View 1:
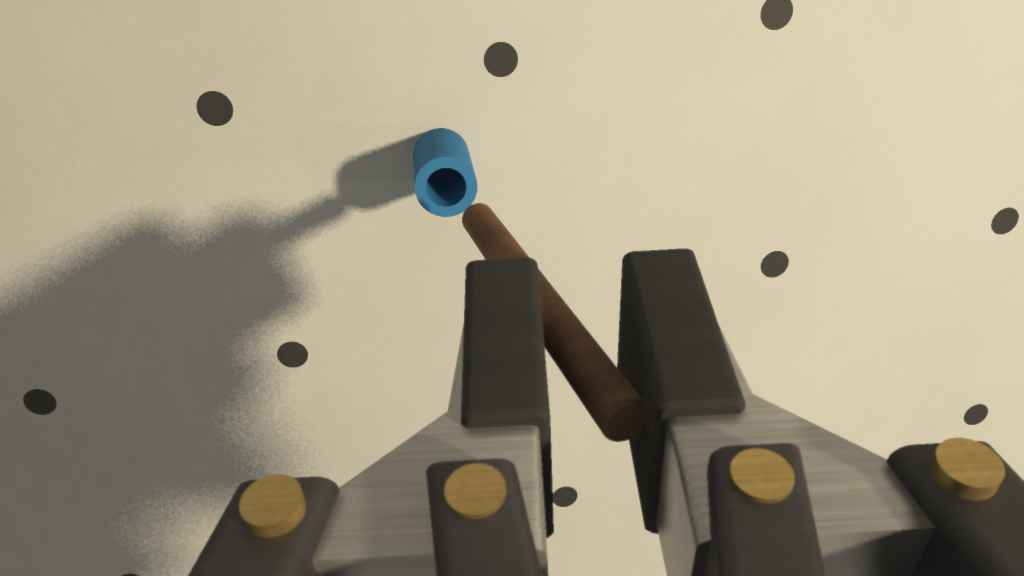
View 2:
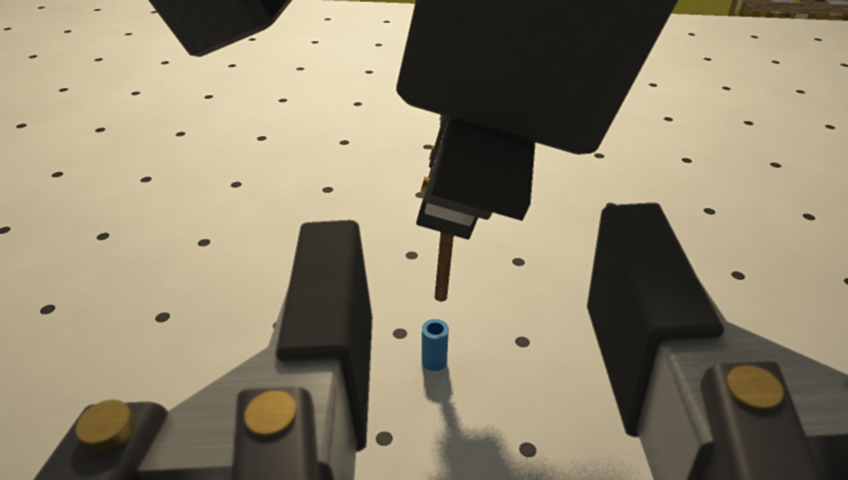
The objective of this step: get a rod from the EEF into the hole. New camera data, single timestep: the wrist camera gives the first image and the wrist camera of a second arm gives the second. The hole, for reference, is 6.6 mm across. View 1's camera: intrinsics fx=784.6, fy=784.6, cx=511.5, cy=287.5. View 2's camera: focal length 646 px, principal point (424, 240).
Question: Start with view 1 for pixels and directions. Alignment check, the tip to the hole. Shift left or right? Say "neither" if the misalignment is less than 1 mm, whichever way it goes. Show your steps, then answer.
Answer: Tip at (476, 217), hole at (446, 187)
Gap along the axis ≈ 12.1 mm
Pushed straight in, it lands at (470, 191)
Its miss has a component of 23.2 px right
Scale that way ≈ 6.11 px/mm
Offset = 23.2 / 6.11 = 3.8 mm
Answer: left
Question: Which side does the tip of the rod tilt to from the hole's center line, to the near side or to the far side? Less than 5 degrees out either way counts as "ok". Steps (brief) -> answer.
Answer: Tip at (476, 217)
50 mm back along its center line: (611, 401)
If it were straight, that would be at (522, 404)
The difference has a component of 20.6 px to the far side
At about 8.67 px/mm, that's 20.6 / 8.67 = 2.4 mm
Its back end leans asin(2.4 / 50) = 3° that way, so its tip points to the near side
Answer: ok
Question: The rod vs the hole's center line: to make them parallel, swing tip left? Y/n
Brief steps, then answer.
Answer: Tip at (476, 217)
50 mm back along its center line: (611, 401)
If it were straight, that would be at (522, 404)
The difference has a component of 90.0 px right
At about 10.49 px/mm, that's 90.0 / 10.49 = 8.6 mm
Its back end leans asin(8.6 / 50) = 10° that way, so its tip points left
Answer: no
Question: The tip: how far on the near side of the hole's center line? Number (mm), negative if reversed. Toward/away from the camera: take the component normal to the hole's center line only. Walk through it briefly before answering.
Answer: View 1: tip at (476, 217), hole at (446, 187)
View 2: tip at (440, 298), hole at (435, 328)
Let g be the gap along the axis, d the offset away from view 1's camera, and s the offset to the right in view 1
s ≈ 3.8 mm
In view 1 it looks 5.1 mm out along the axis: 0.32 g + 0.95 d - 0.04 s = 5.1
In view 2 it looks 11.0 mm out along the axis: 0.69 g - 0.02 d + 0.72 s = 11.0
Solving: g = 12.0 mm, d = 1.5 mm
Answer: -1.5
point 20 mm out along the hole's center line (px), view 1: (453, 232)
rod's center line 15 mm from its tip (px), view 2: (444, 264)
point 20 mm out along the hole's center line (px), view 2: (436, 289)
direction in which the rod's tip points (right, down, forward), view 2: [-0.07, 0.87, 0.48]
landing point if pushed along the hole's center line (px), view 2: (439, 321)
